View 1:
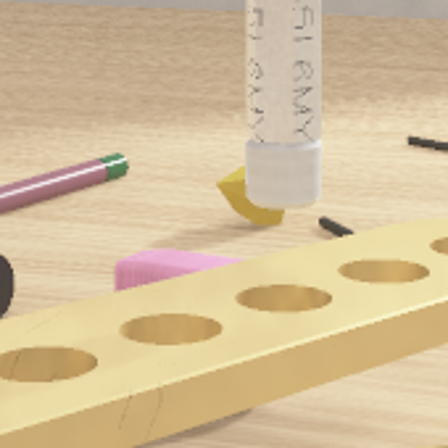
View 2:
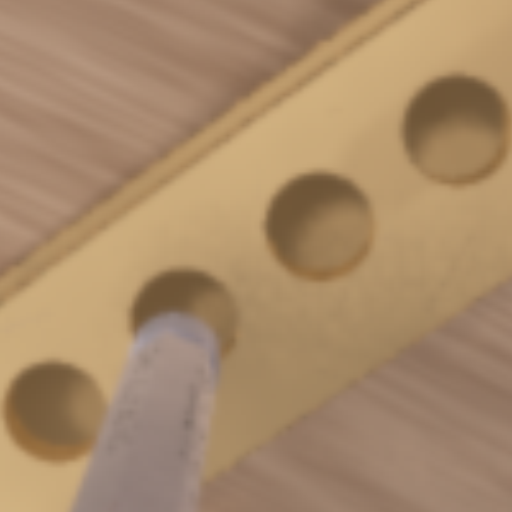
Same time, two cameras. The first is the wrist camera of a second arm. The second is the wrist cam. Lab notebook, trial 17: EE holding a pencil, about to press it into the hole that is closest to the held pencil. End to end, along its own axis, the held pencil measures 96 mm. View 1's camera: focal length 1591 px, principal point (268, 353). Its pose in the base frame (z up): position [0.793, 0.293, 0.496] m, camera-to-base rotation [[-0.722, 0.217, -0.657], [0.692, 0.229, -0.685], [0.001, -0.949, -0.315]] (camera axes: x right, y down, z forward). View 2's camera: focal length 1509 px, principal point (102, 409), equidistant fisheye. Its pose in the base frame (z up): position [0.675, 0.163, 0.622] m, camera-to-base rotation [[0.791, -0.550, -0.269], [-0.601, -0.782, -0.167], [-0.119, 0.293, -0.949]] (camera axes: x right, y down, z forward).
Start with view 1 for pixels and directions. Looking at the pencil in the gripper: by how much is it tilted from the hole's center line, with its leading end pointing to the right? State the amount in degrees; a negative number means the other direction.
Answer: 0
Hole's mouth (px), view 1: (283, 298)
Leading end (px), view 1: (283, 202)
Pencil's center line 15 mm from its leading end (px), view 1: (283, 98)
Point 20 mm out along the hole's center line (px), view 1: (284, 163)
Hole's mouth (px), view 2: (184, 321)
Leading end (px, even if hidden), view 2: (176, 354)
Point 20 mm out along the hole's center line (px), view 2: (173, 361)
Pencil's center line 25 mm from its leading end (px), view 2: (160, 415)
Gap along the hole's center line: 14 mm
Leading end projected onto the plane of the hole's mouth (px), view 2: (184, 327)
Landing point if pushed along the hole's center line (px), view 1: (283, 296)
